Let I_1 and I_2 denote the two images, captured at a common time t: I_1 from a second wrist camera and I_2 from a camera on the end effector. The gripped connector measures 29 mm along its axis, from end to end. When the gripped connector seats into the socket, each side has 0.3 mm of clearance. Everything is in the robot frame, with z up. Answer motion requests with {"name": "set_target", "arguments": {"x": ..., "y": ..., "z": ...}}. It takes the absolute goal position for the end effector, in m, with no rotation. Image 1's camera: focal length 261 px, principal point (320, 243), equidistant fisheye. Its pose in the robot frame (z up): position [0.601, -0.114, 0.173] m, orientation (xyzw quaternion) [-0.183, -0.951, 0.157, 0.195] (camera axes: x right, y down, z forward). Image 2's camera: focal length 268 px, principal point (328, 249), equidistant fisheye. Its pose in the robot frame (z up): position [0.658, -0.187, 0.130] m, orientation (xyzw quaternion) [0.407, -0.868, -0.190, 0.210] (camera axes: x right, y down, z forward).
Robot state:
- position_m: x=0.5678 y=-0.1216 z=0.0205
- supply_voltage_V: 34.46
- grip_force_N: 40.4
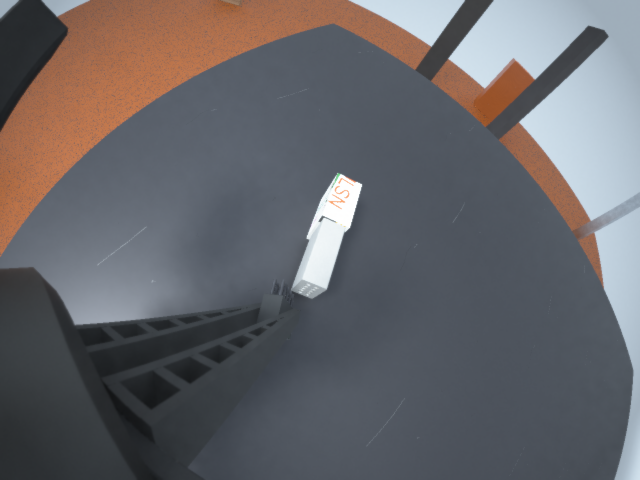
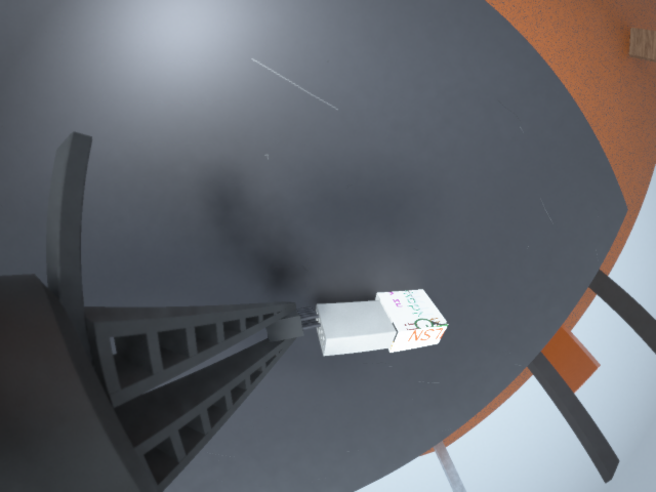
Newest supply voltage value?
34.46 V
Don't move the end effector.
{"name": "set_target", "arguments": {"x": 0.5678, "y": -0.1216, "z": 0.0205}}
